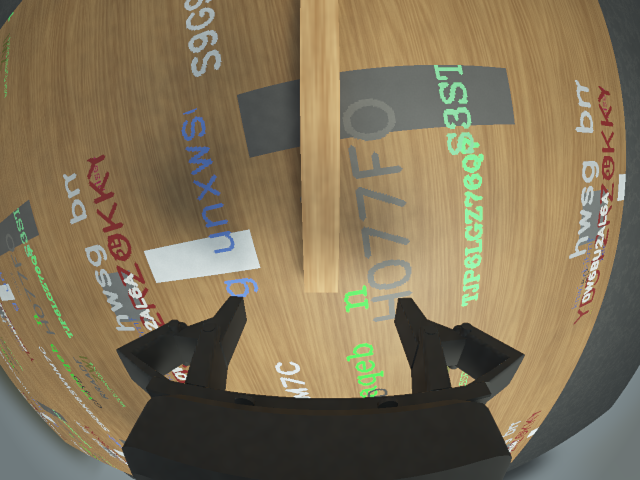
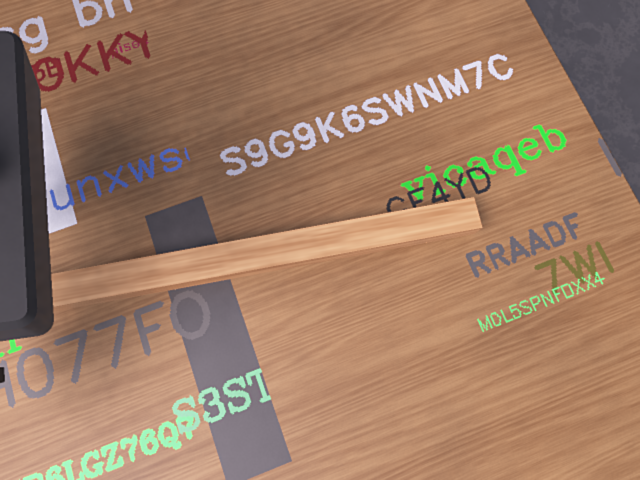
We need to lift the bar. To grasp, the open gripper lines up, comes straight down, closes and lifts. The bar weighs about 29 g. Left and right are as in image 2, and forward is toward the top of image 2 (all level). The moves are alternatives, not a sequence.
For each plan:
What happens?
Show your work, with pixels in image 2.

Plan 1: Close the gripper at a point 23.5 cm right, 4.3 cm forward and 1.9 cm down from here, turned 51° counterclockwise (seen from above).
Open fingertips: [428, 184] and [550, 244]
Their height above the table: 1.0 cm
Way in: clear.
The fingers overlap it by 0.3 cm from their tips.
They only catch its edge, so the first finger pushes it aside.
Answer: A finger catches its edge, and pushes it aside.

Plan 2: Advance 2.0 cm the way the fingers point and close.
Open fingertips: [13, 233] and [17, 368]
Their height above the table: 0.9 cm
Way in: clear.
The fingers overlap it by 0.4 cm from their tips.
Width at the pads: 1.5 cm
Once gripped, the pads press on it head-on.
Weight: about 29 g
Center of mass: [250, 256], 11.4 cm horizontally from the middle of where it's gripped
The pads can hold that.
Answer: It's held firmly, and lifts cleanly.

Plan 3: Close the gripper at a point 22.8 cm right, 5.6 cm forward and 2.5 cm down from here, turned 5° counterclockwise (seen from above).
Open fingertips: [448, 136] and [492, 253]
Their height above the table: 0.4 cm
Way in: clear.
The fingers overlap it by 0.9 cm from their tips.
Width at the pads: 1.5 cm
Once gripped, the pads press on it head-on.
Weight: about 29 g
Center of mass: [250, 256], 11.5 cm horizontally from the middle of where it's gripped
The pads can hold that.
Answer: It's held firmly, and lifts cleanly.

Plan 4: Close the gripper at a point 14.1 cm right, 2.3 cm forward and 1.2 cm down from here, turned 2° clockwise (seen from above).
Open fingertips: [294, 183] and [312, 318]
Their height above the table: 1.7 cm
Way in: clear.
Between the pads: nothing. They close 0.4 cm short of it.
Answer: The fingers miss it, and close on air.

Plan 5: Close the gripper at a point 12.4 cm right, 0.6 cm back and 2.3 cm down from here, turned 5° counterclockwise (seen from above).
Open fingertips: [252, 246] and [286, 378]
Their height above the table: 0.6 cm
Way in: a finger hits the bar at [235, 240].
Answer: A finger hits the bar on the way in.

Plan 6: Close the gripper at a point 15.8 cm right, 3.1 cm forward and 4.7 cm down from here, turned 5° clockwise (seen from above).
Open fingertips: [330, 191] and [342, 307]
Their height above the table: -1.8 cm
Way in: a finger hits the table at [359, 315].
Answer: A finger hits the table on the way in.
